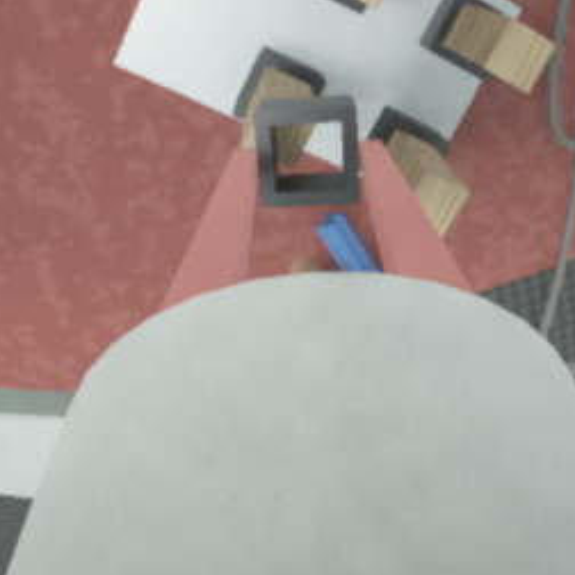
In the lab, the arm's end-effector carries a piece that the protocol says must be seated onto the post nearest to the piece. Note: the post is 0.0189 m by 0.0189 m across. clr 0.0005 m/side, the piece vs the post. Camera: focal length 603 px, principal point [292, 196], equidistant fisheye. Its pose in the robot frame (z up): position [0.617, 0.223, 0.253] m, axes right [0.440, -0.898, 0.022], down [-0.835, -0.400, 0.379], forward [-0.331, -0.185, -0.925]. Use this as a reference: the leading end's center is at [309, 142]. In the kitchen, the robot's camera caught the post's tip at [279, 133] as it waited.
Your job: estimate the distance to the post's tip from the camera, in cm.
19.1 cm
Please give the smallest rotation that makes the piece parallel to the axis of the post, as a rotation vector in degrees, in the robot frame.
[5, 0, 0]
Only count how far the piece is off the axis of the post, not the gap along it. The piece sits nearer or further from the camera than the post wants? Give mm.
Further, 2 mm.
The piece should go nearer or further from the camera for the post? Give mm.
Nearer, 2 mm.
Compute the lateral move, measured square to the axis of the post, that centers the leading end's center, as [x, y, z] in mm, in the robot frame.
[-2.9, 8.9, 0.0]
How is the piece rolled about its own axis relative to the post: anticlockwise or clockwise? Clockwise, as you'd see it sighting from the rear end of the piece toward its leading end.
anticlockwise
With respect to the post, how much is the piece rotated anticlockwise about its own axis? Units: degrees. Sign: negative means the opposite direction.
30
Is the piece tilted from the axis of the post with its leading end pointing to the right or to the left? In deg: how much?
4° right
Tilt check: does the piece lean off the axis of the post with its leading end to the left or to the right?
right
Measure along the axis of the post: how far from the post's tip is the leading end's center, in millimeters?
Can't tell exactly from this far: roughly 0 to 10 mm. A closer look would settle it.
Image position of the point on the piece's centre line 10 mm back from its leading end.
[308, 151]
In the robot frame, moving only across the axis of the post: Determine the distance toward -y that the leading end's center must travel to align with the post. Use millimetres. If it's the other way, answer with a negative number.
-9
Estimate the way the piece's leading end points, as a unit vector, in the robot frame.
[0.00, -0.08, -1.00]
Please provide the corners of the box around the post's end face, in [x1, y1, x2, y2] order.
[239, 94, 319, 170]
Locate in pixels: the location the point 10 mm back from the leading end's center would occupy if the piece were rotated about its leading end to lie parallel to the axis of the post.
[310, 152]
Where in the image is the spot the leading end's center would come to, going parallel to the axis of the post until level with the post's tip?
[308, 136]
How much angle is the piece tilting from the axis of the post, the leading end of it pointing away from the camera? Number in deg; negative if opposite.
2
